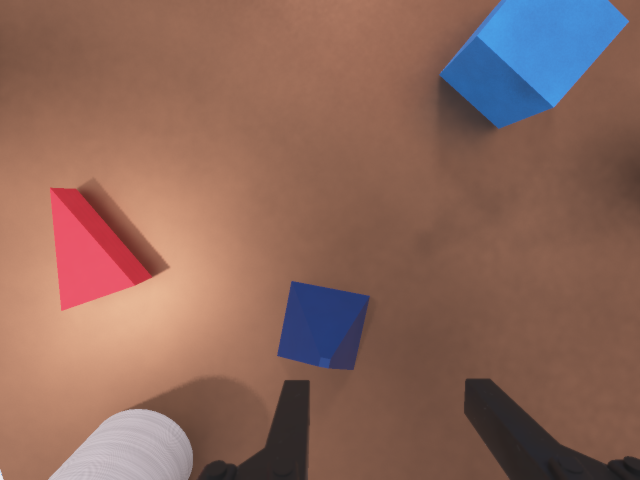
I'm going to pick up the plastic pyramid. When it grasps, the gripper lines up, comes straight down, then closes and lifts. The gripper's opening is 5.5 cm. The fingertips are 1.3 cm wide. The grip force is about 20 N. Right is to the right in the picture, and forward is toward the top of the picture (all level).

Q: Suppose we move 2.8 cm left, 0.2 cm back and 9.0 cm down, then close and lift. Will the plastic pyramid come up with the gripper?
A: No.

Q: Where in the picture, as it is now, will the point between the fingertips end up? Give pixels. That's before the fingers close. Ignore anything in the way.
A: (312, 317)

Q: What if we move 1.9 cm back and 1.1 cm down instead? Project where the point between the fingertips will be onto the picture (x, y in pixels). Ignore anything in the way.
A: (380, 426)
